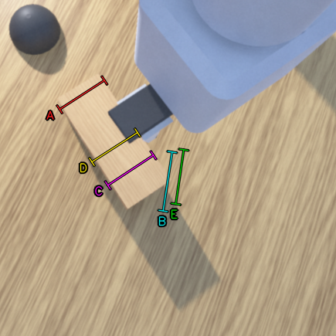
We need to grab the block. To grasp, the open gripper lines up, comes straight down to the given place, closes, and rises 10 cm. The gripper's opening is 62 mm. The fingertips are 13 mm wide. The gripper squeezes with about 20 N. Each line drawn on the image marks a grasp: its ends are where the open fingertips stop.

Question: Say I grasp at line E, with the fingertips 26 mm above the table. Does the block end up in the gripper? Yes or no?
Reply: No
